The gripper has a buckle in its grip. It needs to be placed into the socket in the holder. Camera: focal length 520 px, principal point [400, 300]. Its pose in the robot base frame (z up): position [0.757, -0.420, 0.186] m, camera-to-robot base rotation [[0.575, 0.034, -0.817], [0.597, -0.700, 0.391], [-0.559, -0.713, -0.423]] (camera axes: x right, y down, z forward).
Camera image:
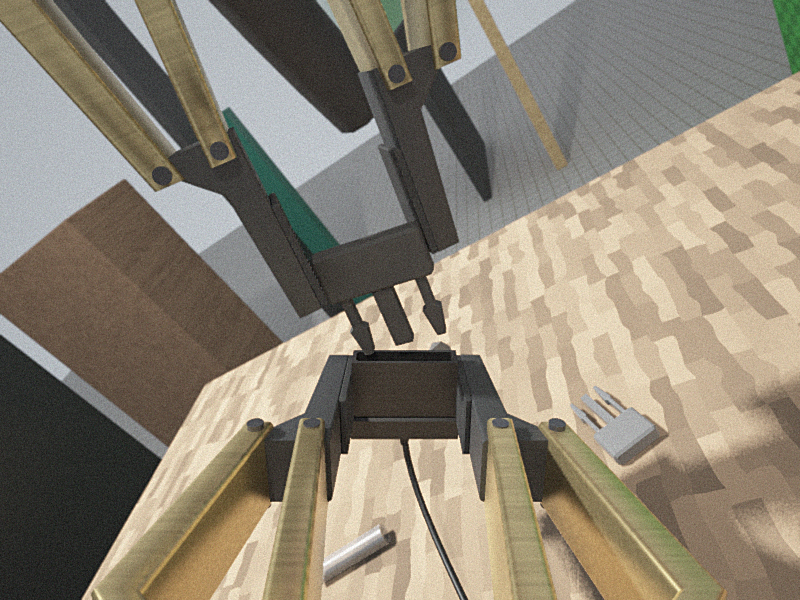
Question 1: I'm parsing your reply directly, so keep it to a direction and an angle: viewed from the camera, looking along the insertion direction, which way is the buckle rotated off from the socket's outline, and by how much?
clockwise 4°

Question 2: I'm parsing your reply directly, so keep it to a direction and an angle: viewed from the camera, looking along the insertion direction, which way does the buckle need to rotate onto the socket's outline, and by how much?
counterclockwise 4°

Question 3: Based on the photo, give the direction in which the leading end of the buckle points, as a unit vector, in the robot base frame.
[-0.12, -0.20, -0.97]

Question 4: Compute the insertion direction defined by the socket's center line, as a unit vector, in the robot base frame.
[-0.35, -0.44, -0.83]

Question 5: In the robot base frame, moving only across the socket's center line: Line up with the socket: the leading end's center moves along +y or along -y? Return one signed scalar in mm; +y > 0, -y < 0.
0

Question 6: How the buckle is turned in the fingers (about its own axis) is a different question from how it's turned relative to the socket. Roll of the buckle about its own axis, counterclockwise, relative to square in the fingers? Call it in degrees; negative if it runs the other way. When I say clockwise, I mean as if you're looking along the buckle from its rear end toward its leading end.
-22

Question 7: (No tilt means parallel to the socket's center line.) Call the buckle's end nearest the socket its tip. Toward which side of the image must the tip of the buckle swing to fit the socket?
Left

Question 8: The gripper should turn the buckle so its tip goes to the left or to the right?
So the tip goes to the left.

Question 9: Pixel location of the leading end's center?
[405, 341]

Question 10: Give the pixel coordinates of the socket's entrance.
[404, 356]

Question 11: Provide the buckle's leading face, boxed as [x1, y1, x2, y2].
[365, 326, 446, 355]

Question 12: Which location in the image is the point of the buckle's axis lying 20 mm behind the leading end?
[383, 291]

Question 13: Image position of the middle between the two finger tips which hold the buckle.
[373, 270]

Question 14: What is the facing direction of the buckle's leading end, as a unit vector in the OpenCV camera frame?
[0.35, 0.83, 0.43]

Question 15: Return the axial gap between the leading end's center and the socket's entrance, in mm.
6 mm

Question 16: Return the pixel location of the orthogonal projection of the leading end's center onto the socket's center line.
[404, 341]

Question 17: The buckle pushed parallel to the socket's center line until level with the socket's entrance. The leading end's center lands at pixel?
[405, 355]
